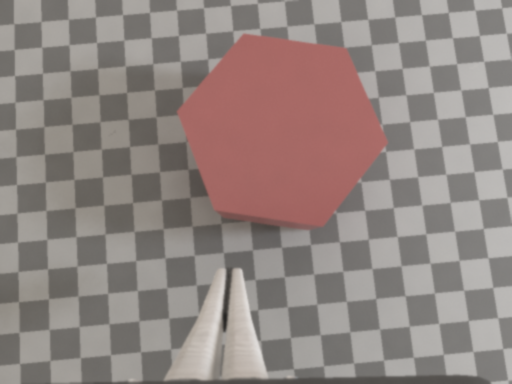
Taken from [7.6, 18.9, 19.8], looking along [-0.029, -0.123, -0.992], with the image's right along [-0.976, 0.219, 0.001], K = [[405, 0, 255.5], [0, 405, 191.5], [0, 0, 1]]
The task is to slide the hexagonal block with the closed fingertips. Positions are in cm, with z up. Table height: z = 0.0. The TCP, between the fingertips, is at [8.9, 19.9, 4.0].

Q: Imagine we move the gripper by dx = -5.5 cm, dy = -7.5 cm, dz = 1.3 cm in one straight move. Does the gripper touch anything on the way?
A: Yes

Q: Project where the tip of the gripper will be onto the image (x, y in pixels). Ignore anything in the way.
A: [327, 47]
